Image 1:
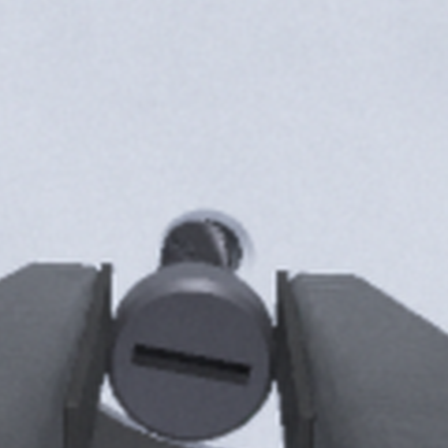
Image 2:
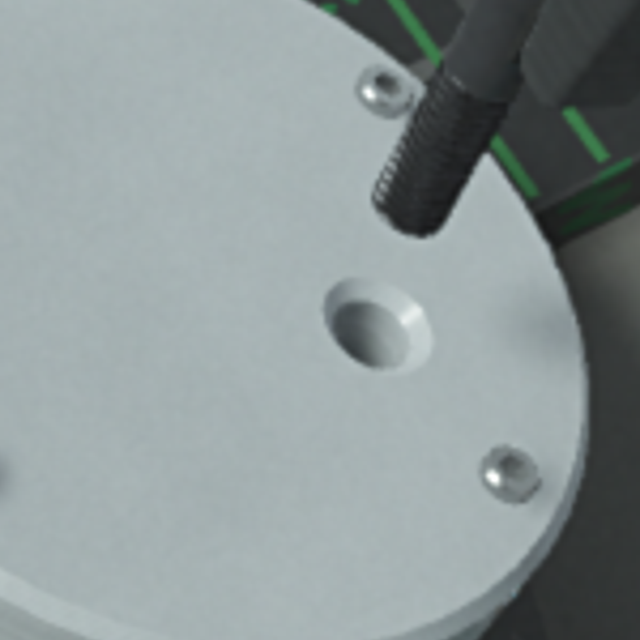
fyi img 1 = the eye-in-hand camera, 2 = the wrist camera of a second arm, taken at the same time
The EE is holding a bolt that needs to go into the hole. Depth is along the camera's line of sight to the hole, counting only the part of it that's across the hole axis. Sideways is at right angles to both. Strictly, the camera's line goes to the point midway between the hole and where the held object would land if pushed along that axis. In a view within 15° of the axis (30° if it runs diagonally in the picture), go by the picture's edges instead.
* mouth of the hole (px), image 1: [205, 256]
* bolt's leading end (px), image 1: [195, 252]
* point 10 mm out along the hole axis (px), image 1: [199, 278]
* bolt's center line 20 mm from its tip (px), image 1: [193, 305]
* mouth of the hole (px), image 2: [378, 325]
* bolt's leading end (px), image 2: [407, 209]
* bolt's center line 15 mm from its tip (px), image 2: [467, 99]
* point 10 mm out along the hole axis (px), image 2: [417, 265]
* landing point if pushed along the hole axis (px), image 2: [330, 328]
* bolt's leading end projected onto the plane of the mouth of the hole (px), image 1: [208, 212]

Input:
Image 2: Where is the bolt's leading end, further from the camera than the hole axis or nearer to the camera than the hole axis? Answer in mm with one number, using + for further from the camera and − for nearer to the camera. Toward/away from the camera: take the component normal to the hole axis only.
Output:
-4.3

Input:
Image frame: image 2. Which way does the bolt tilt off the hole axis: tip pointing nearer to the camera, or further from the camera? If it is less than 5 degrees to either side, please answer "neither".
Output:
neither

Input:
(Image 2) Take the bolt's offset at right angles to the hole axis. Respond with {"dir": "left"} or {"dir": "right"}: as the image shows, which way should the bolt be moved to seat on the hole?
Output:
{"dir": "right"}

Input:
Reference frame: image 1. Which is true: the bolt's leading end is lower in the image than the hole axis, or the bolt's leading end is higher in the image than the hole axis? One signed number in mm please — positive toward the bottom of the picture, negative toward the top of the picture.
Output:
-5.7

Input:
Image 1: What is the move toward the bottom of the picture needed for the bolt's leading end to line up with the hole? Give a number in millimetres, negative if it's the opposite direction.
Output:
5.7

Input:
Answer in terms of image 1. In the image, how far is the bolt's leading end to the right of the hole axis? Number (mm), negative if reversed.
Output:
0.4

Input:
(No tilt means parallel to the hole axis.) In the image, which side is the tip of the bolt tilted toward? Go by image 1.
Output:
Left
